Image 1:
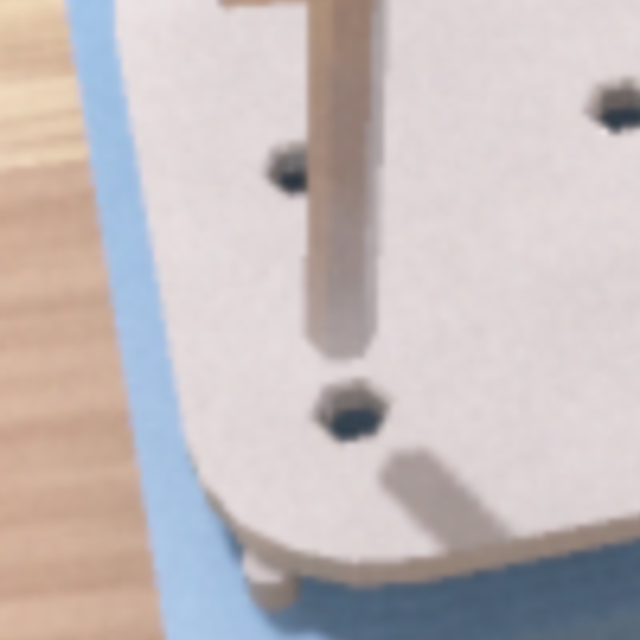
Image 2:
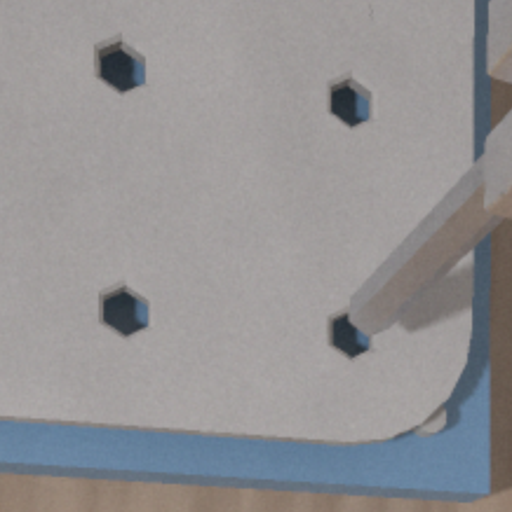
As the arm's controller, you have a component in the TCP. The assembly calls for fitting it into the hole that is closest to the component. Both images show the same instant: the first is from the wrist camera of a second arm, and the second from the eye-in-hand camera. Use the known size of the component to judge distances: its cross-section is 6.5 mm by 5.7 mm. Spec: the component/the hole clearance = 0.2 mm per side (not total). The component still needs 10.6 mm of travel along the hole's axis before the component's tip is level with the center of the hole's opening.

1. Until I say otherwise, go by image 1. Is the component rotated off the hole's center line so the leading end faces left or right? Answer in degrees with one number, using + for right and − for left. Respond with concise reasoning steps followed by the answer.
Leading end at (340, 337)
30 mm back along its center line: (344, 138)
If it were straight, that would be at (304, 110)
The difference has a component of 35.7 px right
At about 11.84 px/mm, that's 35.7 / 11.84 = 3.0 mm
Its upper end leans asin(3.0 / 30) = 6° that way, so its leading end points left
Answer: -6

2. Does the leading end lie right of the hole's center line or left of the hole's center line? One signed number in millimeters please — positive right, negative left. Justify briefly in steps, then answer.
Leading end at (340, 337), hole at (352, 410)
Gap along the axis ≈ 10.6 mm
Pushed straight in, it lands at (352, 410)
Its miss has a component of 0.2 px left
Scale that way ≈ 10.76 px/mm
Offset = 0.2 / 10.76 = 0.0 mm
Answer: 0.0

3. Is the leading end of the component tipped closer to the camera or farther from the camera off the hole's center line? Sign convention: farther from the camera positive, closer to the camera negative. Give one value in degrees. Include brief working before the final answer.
Leading end at (340, 337)
30 mm back along its center line: (344, 138)
If it were straight, that would be at (304, 110)
The difference has a component of 31.7 px closer to the camera
At about 8.55 px/mm, that's 31.7 / 8.55 = 3.7 mm
Its upper end leans asin(3.7 / 30) = 7° that way, so its leading end points farther from the camera
Answer: +7

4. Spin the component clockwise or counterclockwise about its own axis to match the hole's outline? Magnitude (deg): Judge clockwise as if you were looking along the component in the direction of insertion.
3° counterclockwise
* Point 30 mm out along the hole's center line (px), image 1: (317, 194)
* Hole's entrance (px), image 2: (353, 332)
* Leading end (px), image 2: (367, 314)
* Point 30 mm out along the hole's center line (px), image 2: (398, 276)
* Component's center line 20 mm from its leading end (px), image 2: (419, 262)
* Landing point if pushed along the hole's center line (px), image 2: (353, 332)
